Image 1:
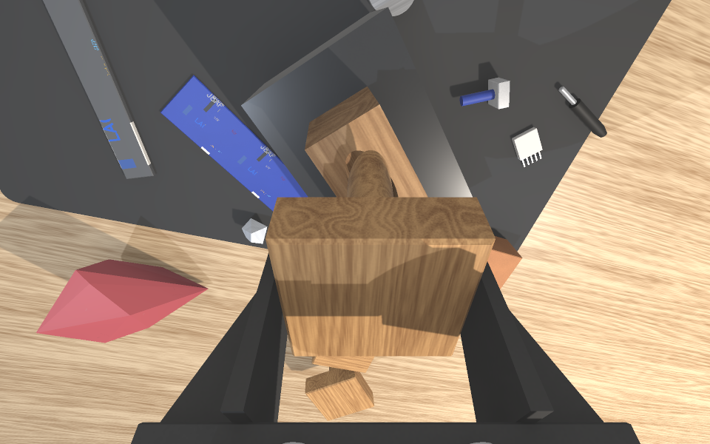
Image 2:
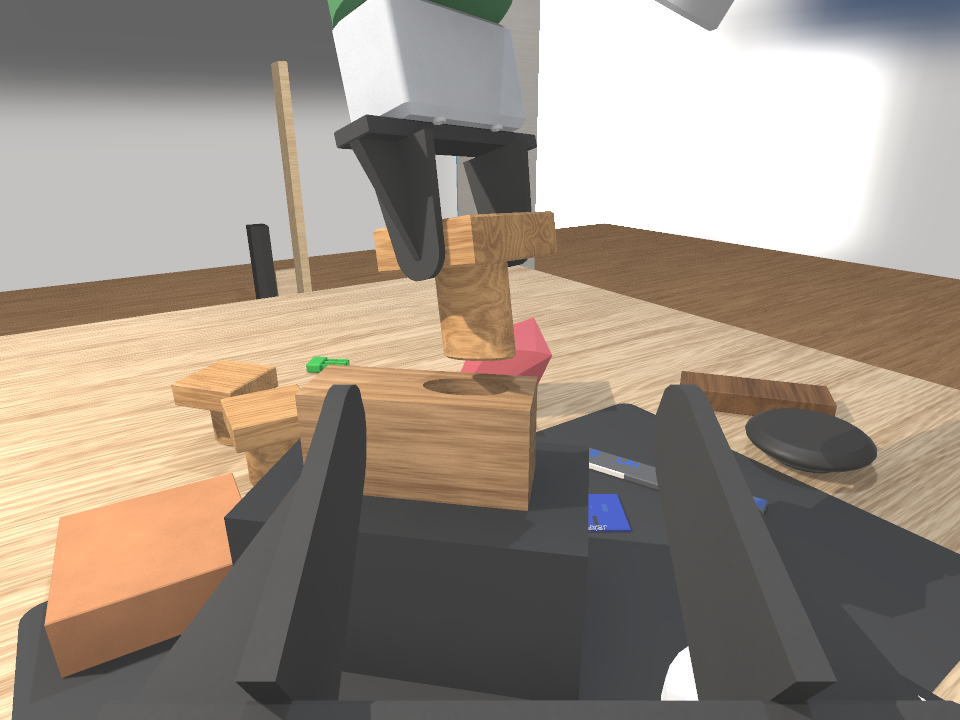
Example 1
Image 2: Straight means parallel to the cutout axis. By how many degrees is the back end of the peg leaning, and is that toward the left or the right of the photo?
5°, toward the left.

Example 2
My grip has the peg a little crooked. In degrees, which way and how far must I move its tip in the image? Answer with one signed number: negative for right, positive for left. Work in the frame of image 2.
5°

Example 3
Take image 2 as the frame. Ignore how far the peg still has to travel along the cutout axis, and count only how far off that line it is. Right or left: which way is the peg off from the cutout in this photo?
It's off to the right.

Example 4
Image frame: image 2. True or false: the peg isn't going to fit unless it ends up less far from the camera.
False

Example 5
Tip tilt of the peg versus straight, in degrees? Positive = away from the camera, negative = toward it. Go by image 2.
-10°
